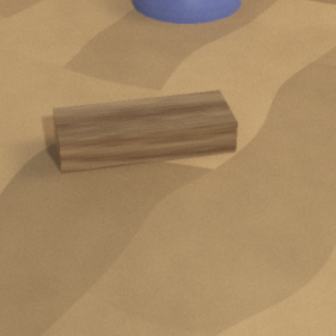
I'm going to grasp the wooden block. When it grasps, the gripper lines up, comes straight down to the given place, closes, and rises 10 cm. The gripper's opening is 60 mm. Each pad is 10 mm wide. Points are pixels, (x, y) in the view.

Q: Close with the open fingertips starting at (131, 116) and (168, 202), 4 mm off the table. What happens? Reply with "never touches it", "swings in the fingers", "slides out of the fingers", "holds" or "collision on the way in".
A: holds
